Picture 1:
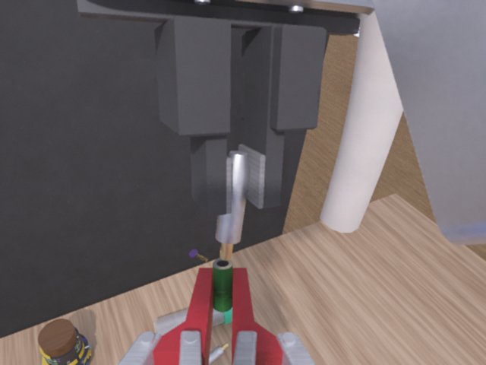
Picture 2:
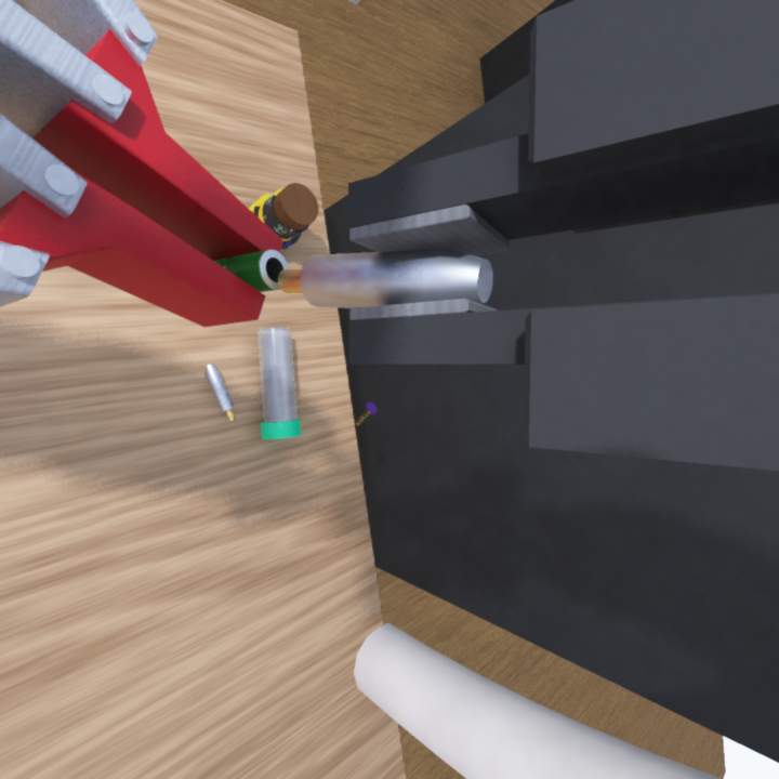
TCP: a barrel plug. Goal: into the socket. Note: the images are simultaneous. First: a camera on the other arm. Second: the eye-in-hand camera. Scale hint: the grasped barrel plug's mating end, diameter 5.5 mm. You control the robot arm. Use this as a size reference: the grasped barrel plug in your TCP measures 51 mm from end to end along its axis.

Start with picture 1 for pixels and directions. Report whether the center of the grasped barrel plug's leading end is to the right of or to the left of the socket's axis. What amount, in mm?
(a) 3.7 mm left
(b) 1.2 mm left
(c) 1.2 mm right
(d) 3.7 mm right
c
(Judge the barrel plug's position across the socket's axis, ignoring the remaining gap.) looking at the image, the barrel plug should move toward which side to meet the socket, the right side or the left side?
the left side
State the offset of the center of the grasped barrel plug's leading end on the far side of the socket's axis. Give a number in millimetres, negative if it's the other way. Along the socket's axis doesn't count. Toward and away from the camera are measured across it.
3.2
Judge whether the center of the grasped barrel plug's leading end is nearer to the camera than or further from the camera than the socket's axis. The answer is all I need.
Further
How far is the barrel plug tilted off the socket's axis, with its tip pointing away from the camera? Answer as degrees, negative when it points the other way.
-0.8
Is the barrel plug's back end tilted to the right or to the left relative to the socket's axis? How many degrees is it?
Right, 6.2°
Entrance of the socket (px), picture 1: (222, 263)
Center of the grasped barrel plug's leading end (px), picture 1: (225, 259)
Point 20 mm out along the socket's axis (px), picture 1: (222, 224)
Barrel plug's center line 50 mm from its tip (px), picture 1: (238, 155)
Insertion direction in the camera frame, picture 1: [-0.02, 0.94, 0.34]
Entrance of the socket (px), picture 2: (274, 269)
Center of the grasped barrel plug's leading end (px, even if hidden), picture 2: (284, 281)
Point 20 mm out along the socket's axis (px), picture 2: (342, 258)
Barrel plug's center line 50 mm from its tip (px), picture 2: (480, 281)
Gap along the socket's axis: 0.4 mm
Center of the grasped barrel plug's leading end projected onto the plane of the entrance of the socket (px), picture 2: (283, 281)
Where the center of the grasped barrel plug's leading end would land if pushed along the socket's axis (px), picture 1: (225, 259)
